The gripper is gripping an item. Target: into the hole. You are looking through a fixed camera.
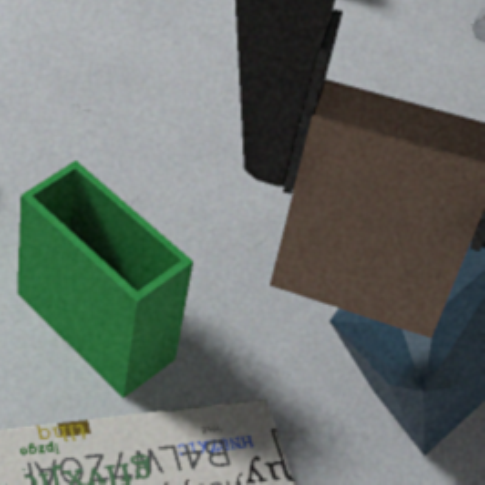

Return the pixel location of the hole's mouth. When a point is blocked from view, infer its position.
(104, 227)
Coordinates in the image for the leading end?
(353, 293)
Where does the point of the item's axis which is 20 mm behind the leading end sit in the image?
(381, 207)
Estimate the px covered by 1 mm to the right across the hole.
5.9
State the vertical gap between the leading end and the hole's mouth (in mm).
13.8
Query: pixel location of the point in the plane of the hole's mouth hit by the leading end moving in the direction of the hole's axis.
(336, 345)
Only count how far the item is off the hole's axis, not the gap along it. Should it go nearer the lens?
No
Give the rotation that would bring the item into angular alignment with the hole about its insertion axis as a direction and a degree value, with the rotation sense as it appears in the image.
clockwise 28.0 deg
